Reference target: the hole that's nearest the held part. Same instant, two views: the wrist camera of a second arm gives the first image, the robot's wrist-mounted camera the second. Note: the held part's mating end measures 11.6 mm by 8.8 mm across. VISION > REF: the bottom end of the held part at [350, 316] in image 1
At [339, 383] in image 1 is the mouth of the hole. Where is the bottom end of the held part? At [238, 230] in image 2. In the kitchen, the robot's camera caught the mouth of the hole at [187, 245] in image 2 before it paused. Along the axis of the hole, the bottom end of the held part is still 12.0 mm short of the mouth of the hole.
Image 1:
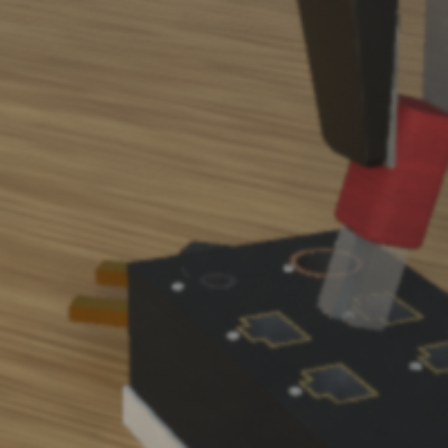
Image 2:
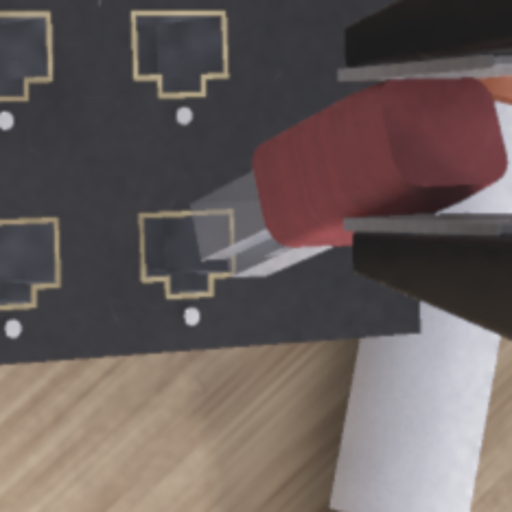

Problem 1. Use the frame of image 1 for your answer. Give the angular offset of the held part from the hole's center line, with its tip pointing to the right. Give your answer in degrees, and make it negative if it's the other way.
-14
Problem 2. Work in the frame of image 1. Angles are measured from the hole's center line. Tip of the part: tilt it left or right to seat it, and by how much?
Right by 14°
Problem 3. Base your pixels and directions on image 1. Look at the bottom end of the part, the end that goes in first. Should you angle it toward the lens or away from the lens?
away
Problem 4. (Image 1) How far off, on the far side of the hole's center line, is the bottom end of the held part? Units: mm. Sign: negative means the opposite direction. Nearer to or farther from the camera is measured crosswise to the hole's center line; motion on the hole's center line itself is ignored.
1.8
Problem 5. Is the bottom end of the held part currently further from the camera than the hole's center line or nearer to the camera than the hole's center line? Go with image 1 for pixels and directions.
further
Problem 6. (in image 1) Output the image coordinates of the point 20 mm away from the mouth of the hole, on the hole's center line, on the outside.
[345, 276]
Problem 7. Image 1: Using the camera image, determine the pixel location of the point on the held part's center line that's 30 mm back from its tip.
[403, 147]
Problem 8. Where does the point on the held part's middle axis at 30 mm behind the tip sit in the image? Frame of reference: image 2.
[398, 152]
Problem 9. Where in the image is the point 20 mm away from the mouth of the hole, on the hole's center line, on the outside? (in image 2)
[287, 250]
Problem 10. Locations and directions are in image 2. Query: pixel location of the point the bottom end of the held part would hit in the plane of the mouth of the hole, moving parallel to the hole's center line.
[180, 228]
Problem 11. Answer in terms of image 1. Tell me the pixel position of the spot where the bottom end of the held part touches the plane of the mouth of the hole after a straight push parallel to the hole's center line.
[346, 379]
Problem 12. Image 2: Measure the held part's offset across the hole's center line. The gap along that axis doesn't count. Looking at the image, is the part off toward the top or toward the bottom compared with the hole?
It's off toward the top of the image.
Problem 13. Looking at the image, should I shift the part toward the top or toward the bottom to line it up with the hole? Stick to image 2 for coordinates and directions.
Shift it toward the bottom of the image.
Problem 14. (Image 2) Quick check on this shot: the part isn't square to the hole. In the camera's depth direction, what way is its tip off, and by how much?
Away from the camera, 2°
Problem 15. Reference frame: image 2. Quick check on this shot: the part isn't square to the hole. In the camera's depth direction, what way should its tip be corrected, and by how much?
Toward the camera, 2°
